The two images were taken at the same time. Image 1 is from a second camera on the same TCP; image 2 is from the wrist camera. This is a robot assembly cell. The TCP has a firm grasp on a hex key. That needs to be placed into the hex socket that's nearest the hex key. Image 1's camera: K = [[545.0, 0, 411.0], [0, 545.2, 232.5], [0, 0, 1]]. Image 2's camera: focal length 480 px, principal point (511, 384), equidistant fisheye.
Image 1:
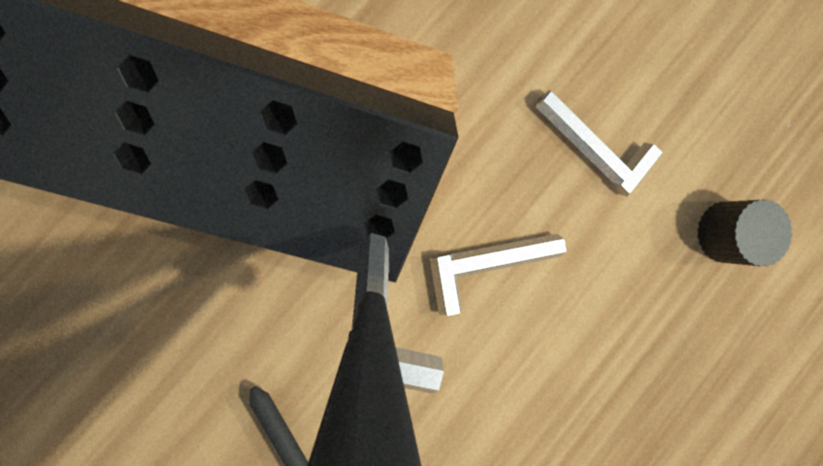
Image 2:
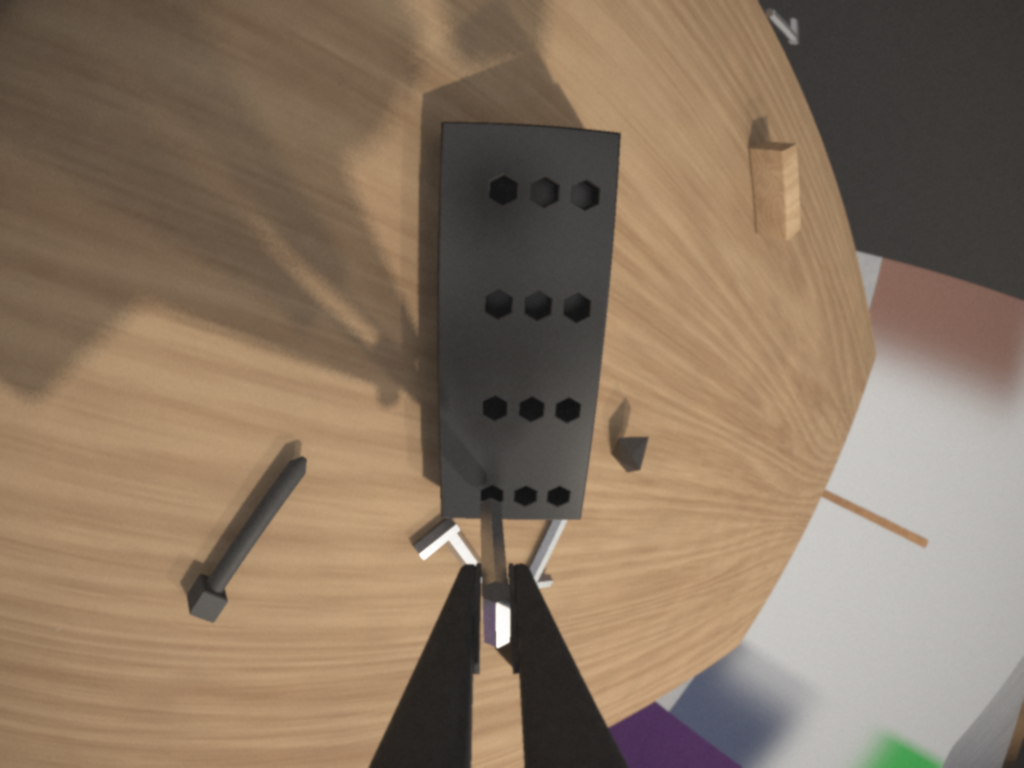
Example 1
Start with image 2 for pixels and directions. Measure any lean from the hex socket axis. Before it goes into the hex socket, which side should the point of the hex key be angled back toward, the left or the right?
It should be angled back toward the right.
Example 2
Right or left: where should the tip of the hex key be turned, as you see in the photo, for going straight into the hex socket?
right
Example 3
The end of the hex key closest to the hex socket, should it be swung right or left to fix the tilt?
It should be swung right.
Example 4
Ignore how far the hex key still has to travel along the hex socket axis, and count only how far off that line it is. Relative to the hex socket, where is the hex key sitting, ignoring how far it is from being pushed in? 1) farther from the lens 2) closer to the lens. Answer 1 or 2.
2
